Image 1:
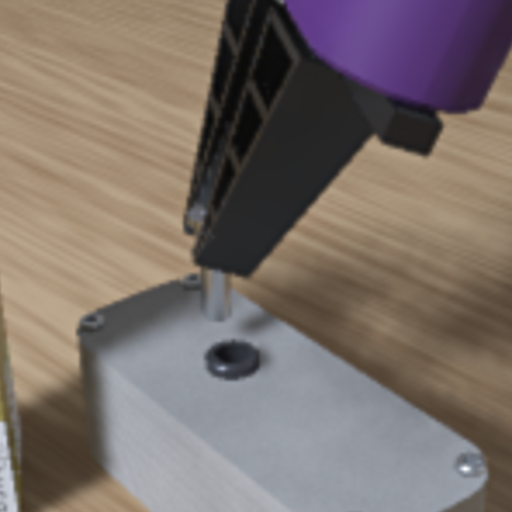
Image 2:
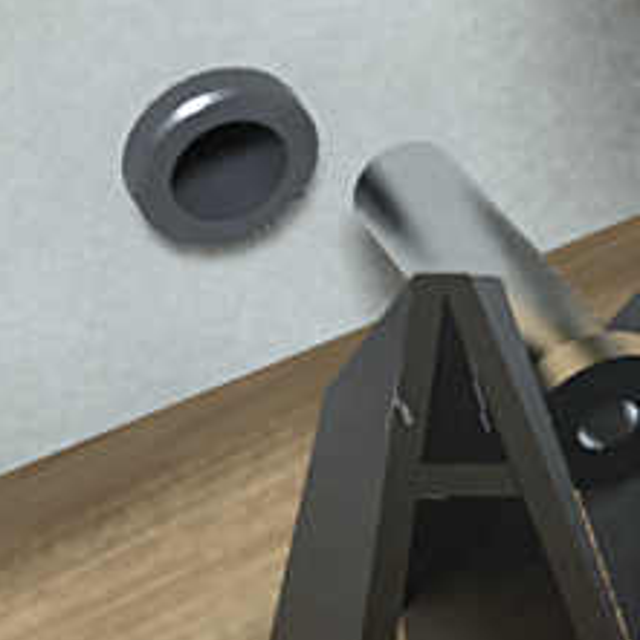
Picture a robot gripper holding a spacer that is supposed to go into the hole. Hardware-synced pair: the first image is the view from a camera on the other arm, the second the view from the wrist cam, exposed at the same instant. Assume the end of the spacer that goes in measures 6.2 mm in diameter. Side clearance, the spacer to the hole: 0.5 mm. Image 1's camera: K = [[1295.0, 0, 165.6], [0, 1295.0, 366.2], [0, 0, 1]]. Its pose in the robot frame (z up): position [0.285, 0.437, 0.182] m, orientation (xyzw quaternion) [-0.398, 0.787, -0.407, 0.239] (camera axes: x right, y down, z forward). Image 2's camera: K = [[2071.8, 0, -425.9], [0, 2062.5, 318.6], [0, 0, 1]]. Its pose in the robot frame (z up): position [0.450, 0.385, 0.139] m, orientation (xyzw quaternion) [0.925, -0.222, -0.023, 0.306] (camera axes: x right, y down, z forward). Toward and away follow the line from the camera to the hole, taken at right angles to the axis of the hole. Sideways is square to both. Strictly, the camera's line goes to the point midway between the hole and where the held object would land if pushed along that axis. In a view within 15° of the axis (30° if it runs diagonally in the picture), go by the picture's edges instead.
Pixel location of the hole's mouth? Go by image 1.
(232,353)
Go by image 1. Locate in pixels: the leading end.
(217,314)
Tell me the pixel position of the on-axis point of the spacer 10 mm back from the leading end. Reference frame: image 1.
(214,273)
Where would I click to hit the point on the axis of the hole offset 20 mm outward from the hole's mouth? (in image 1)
(229,269)
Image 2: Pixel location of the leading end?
(404,186)
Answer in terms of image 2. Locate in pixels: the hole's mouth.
(228,171)
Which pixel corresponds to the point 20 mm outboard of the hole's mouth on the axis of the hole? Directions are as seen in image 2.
(360,365)
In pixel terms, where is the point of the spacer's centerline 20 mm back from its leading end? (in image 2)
(567,376)
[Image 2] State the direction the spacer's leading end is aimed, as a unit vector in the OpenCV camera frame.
[-0.08, -0.54, 0.84]
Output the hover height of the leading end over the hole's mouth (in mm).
4.6 mm
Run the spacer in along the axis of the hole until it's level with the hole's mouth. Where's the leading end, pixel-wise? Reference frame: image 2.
(373,147)
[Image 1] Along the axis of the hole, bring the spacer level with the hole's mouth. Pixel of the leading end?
(218,332)
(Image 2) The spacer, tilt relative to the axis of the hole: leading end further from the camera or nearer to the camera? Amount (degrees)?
further, 2.4 deg
